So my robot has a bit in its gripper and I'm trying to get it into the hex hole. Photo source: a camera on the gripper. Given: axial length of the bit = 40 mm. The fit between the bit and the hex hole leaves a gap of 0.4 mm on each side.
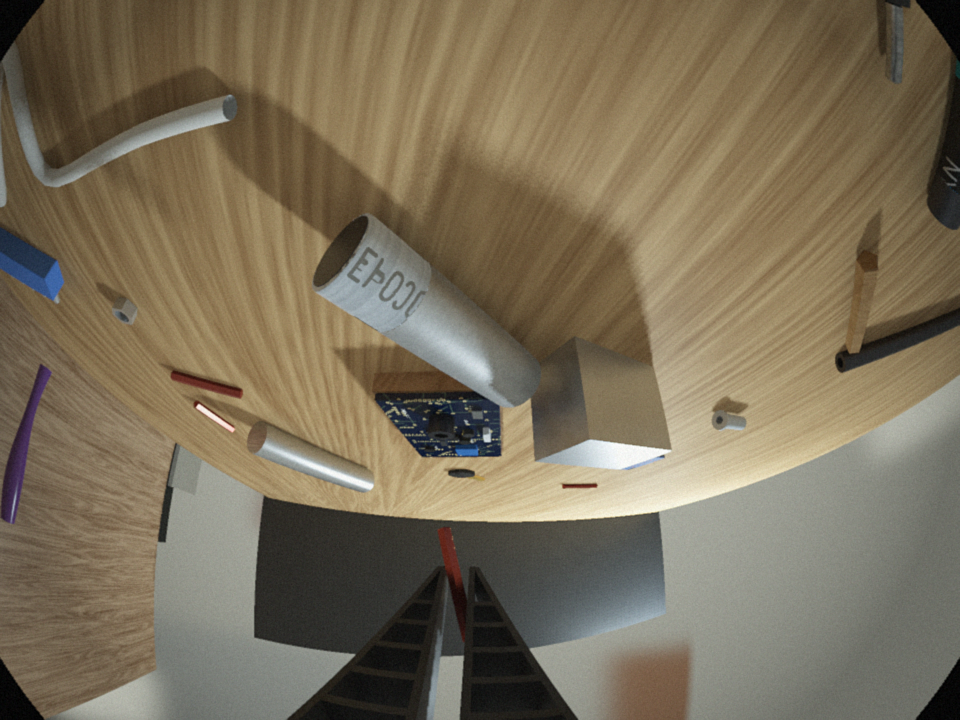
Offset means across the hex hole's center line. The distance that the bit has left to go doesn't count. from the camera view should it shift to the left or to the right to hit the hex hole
to the left
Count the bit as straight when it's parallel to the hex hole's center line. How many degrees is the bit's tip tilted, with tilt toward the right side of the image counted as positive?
-11.7°
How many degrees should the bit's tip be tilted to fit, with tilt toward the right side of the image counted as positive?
11.7°
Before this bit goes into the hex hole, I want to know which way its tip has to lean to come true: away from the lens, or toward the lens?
Toward the lens
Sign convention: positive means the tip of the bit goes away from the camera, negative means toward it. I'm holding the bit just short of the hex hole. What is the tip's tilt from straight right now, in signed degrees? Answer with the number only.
17.3
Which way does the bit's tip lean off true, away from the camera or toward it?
Away
